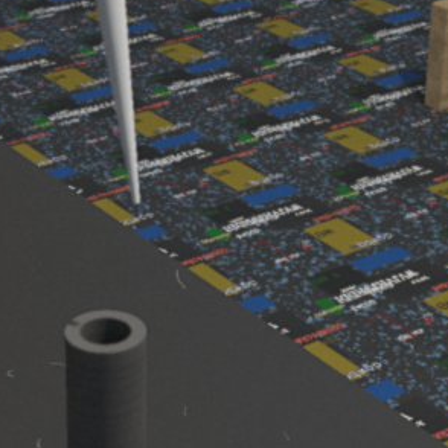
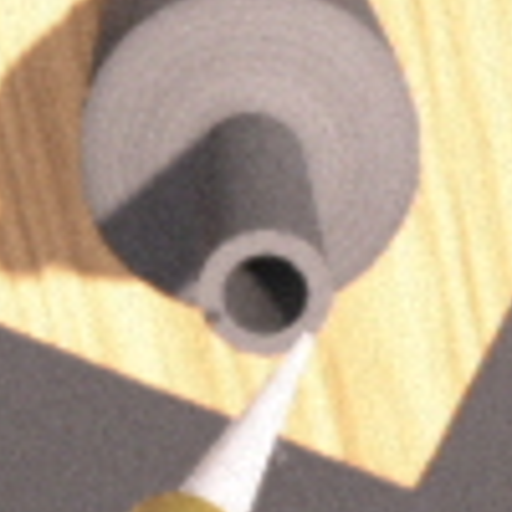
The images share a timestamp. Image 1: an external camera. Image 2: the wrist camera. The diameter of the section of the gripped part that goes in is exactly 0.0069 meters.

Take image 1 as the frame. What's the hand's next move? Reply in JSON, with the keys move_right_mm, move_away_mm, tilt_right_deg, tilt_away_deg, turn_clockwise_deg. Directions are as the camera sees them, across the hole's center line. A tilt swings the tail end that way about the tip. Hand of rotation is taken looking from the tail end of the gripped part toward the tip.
{"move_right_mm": -6.3, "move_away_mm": -1.6, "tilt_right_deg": 7, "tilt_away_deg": -12, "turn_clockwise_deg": 0}
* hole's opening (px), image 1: (105, 331)
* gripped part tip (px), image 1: (136, 202)
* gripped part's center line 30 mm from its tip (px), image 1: (117, 54)
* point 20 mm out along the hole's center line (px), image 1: (104, 243)
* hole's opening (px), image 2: (265, 294)
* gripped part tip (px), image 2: (304, 339)
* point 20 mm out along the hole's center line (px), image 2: (272, 359)
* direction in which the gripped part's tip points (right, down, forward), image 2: [0.27, -0.25, 0.93]
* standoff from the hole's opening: 28.2 mm
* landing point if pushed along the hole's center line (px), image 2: (289, 250)
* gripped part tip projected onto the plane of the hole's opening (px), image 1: (136, 326)

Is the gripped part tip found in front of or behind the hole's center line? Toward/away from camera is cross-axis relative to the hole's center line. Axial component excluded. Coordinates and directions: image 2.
in front

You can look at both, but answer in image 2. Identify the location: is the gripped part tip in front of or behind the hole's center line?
in front

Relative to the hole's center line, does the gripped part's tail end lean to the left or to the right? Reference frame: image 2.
left
